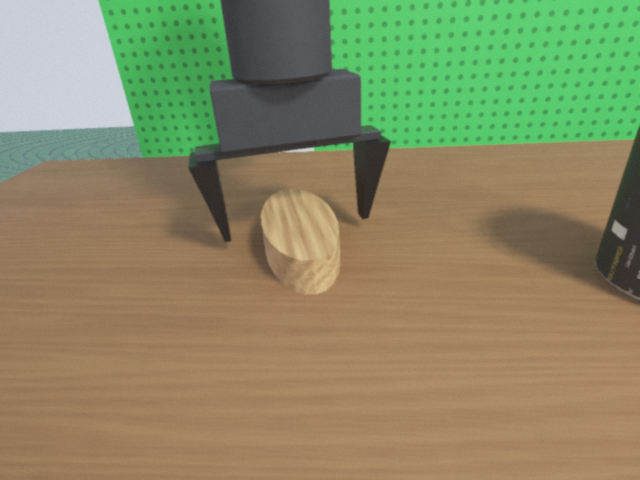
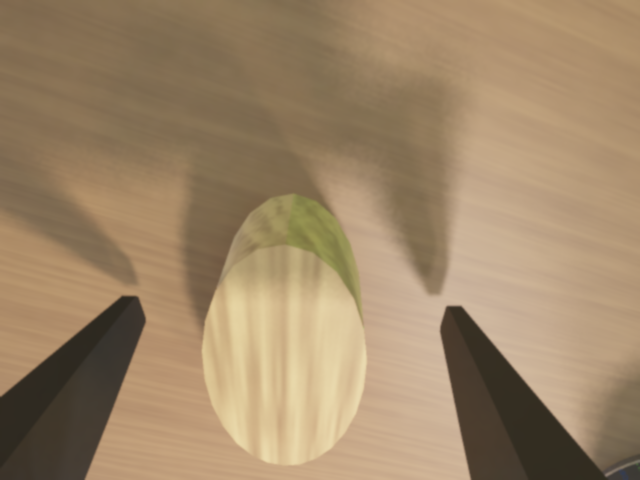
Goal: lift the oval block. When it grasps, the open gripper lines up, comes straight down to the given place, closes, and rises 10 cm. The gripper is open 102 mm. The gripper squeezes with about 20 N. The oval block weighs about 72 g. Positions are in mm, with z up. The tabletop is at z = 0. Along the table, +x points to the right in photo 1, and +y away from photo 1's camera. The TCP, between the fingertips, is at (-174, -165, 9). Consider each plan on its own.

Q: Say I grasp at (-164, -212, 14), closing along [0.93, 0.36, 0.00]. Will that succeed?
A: Yes

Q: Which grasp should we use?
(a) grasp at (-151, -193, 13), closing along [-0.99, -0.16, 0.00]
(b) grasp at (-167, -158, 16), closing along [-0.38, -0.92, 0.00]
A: (a)

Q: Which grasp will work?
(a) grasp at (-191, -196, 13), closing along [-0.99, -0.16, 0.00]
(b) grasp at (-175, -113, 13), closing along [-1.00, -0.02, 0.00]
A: (a)

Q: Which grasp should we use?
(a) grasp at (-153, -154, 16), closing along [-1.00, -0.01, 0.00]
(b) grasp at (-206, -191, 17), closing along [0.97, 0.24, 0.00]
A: (a)

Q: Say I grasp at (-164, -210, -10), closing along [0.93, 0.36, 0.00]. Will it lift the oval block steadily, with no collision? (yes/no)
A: no

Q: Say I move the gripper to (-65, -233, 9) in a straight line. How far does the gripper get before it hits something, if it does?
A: About 34 mm
